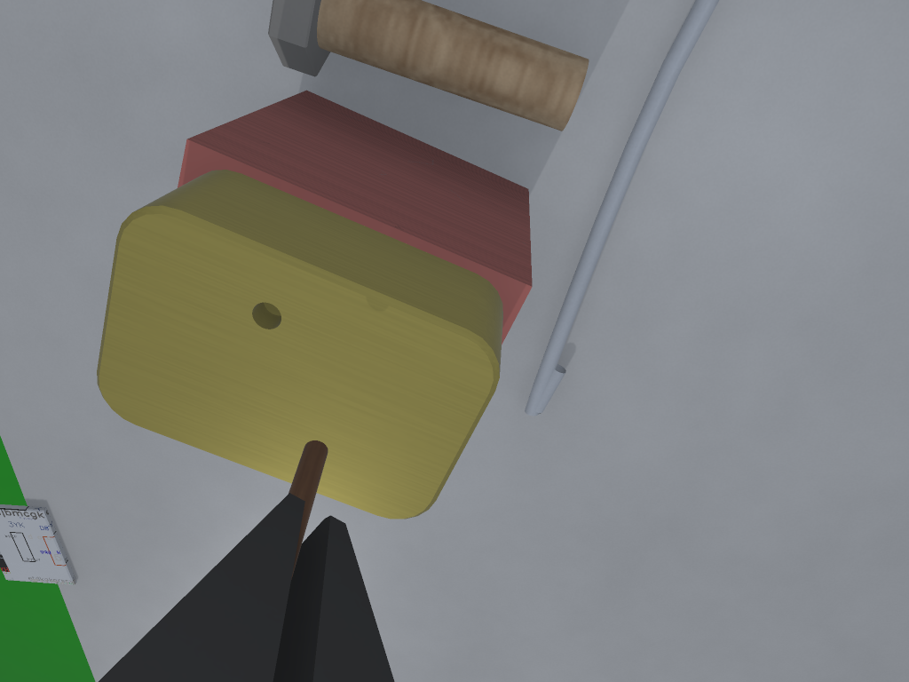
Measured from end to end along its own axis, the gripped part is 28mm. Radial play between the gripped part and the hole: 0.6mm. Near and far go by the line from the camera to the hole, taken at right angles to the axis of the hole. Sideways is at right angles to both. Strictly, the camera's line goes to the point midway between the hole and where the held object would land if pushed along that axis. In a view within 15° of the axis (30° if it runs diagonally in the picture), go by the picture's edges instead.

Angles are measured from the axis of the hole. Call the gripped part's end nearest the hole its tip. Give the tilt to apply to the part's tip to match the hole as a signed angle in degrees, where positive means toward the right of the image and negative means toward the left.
+4°
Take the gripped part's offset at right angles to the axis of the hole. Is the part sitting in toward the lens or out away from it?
out
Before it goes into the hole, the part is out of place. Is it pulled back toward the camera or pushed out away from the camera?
Pushed out
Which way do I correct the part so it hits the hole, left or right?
left
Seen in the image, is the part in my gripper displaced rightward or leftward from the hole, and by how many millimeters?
Rightward, 19.6 mm
